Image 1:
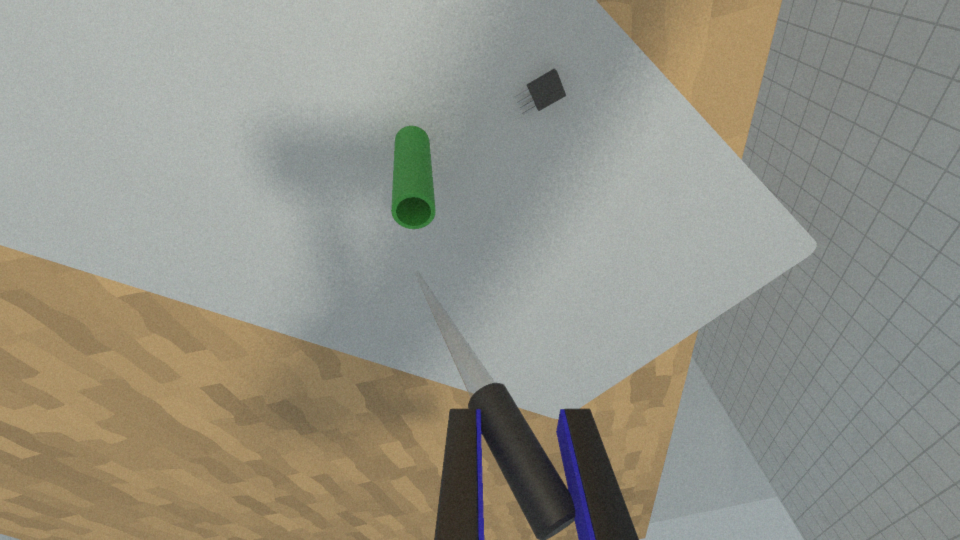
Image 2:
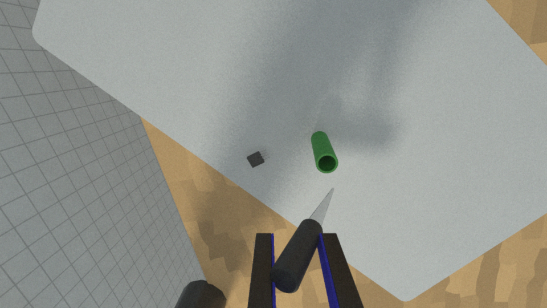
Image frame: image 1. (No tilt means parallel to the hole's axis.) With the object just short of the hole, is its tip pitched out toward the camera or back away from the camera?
Out toward the camera
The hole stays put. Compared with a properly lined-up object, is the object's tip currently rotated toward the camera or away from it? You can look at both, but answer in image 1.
The tip is rotated 3° toward the camera.
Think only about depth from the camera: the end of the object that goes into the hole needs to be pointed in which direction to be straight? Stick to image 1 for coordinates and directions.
Away from the camera
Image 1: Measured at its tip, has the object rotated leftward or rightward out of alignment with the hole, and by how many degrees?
Leftward, 21°
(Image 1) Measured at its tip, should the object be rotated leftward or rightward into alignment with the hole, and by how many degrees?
Rightward, 21°
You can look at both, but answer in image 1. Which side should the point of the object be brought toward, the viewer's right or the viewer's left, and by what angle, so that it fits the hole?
The viewer's right, 21°
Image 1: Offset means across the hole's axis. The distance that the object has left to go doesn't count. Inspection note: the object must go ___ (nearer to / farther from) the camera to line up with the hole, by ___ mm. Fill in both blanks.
Farther from, 1.7 mm
